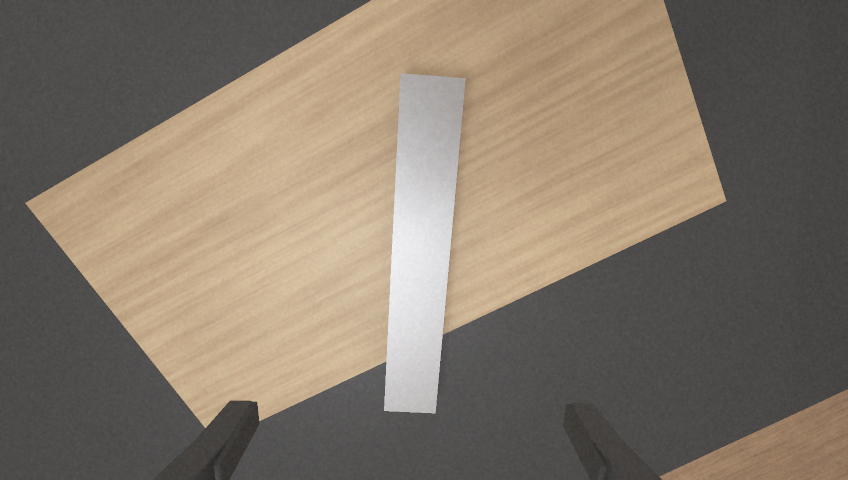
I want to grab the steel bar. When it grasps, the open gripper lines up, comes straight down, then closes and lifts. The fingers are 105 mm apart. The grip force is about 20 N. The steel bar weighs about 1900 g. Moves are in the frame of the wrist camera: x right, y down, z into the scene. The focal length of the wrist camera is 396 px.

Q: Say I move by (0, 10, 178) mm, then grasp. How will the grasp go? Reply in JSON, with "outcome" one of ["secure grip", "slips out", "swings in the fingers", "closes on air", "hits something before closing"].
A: {"outcome": "swings in the fingers"}

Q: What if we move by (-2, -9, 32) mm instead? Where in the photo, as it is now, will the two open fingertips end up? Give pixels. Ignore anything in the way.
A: (286, 359) and (533, 361)

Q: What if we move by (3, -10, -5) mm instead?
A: (259, 389) and (577, 392)
